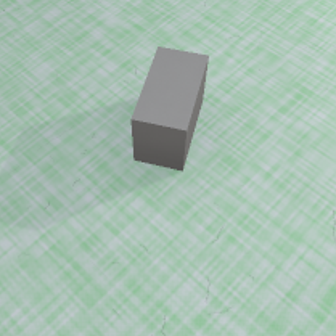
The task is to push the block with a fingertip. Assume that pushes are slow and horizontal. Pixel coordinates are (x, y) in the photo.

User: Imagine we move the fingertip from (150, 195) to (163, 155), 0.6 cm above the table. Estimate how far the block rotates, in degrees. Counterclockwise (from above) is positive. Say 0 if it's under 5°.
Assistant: 0
